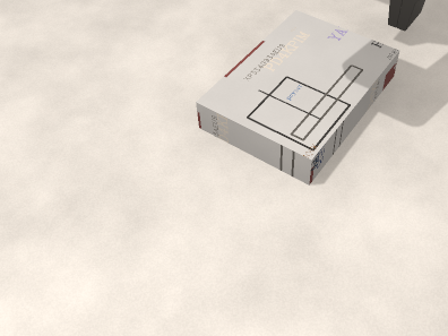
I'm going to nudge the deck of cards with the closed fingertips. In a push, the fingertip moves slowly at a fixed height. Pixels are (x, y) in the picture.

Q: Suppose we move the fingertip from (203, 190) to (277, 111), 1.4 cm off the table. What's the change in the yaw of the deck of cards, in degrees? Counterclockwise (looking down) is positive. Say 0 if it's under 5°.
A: 0
